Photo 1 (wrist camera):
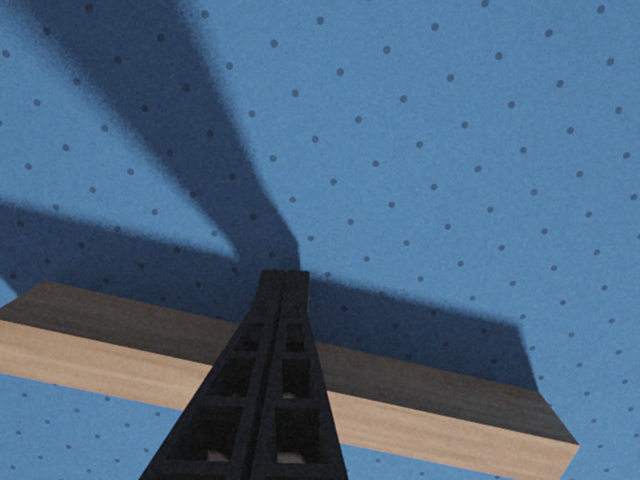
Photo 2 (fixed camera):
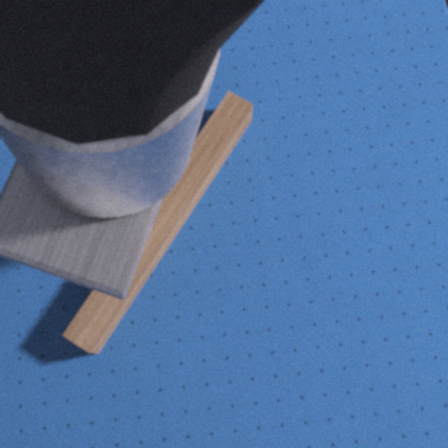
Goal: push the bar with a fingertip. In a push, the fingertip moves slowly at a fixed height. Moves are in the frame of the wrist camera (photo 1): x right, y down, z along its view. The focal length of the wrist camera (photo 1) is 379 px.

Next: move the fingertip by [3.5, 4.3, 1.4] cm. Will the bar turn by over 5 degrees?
Yes
